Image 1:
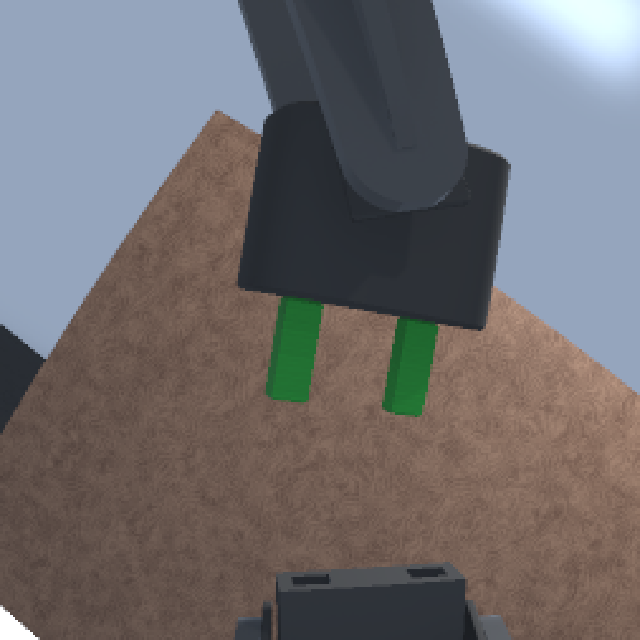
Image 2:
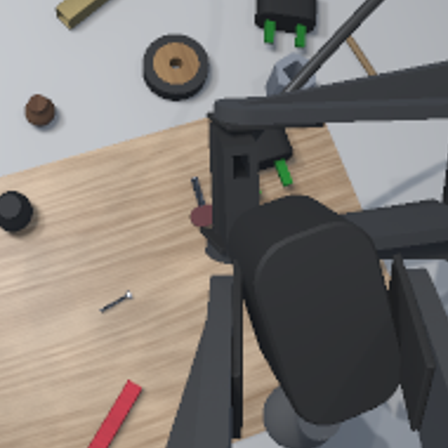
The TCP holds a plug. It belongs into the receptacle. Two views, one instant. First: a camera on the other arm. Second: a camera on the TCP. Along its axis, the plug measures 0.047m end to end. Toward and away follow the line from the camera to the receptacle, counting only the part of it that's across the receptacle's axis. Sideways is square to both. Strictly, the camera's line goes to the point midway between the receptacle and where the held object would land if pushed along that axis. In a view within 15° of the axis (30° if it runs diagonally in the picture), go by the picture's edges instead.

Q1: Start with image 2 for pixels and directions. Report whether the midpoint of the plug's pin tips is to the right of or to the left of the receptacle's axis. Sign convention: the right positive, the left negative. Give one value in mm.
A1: 1.3
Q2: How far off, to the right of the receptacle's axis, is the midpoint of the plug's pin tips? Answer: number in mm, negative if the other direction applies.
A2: 1.3
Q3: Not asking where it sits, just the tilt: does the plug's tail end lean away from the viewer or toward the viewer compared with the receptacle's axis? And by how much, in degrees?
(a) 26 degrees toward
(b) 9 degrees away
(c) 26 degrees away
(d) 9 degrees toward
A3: d
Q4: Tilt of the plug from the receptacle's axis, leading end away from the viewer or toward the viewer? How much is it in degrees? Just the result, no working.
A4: Away, 9 degrees
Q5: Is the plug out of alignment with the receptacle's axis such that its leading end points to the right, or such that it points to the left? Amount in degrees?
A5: Left, 6 degrees
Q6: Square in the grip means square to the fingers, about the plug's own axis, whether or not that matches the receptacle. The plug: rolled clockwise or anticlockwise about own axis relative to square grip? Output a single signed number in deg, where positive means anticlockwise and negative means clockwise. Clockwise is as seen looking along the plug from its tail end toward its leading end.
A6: 16
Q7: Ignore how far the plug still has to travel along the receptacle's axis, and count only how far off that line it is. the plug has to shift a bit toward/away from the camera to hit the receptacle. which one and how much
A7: toward, 5.9 mm
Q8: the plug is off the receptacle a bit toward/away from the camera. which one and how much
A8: away, 5.9 mm
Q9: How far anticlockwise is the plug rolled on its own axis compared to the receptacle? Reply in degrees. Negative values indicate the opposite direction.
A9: 14
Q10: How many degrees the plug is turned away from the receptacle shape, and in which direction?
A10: 14° counterclockwise
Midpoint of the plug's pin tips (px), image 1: (345, 407)
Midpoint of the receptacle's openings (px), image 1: (370, 576)
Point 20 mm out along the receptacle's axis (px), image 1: (370, 471)
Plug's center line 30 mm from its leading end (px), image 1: (374, 234)
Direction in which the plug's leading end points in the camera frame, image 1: [-0.16, 0.97, 0.17]
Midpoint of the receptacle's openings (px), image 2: (242, 201)
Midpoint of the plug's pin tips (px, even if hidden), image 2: (276, 264)
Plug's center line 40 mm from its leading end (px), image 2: (323, 318)
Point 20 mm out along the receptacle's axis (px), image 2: (254, 228)
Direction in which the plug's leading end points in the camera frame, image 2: [-0.15, -0.04, 0.99]
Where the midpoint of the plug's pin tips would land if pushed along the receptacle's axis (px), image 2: (254, 216)
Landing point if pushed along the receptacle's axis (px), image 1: (346, 584)
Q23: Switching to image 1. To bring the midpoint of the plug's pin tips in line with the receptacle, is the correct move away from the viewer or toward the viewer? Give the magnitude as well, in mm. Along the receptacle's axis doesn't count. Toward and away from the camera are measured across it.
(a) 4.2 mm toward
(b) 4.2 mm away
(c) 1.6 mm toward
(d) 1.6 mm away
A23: b
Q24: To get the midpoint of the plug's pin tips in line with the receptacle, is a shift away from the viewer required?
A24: Yes
